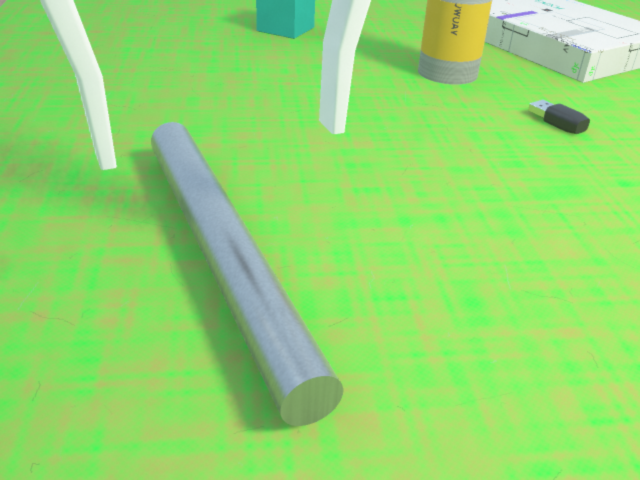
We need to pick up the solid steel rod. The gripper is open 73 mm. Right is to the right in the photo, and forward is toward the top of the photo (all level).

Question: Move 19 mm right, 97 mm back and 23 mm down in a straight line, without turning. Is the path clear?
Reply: Yes
